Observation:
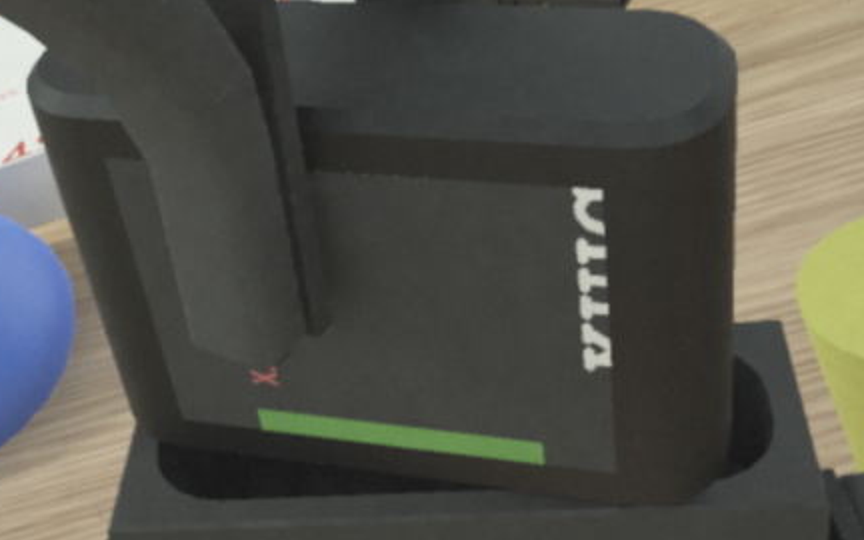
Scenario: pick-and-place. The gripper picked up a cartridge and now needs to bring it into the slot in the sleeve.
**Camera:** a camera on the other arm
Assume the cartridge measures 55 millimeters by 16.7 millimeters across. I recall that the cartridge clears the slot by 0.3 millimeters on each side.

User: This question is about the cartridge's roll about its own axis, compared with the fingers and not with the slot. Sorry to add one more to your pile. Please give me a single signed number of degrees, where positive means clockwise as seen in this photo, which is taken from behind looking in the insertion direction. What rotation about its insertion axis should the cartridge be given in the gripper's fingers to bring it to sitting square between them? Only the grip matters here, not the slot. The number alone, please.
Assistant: 16

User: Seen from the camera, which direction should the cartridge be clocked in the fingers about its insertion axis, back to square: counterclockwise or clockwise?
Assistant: clockwise

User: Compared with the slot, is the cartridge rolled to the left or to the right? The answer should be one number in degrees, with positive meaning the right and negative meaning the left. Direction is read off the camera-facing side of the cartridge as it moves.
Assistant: -12

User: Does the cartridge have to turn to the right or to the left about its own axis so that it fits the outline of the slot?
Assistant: Right

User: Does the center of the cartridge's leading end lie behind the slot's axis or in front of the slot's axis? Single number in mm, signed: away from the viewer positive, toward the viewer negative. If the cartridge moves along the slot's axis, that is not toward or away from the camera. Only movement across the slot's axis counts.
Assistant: 0.6

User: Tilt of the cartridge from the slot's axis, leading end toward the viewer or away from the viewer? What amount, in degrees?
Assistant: 3° away

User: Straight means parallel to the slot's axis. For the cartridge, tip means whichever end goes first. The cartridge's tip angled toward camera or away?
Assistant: away

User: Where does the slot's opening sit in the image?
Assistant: [456, 419]

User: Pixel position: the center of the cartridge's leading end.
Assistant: [418, 412]

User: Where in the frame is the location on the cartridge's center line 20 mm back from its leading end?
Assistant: [392, 247]

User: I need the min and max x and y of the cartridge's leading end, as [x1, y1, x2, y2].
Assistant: [148, 336, 713, 502]

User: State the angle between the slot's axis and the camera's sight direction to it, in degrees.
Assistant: 45

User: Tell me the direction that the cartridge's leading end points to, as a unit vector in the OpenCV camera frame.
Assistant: [0.15, 0.80, 0.59]

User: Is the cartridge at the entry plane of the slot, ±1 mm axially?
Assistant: Yes

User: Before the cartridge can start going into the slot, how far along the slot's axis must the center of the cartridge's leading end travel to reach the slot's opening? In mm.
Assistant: 0.9 mm

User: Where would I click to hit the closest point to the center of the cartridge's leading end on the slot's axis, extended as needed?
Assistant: [455, 412]

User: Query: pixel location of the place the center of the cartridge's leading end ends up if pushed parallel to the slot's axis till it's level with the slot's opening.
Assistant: [420, 419]

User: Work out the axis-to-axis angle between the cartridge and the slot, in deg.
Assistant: 3
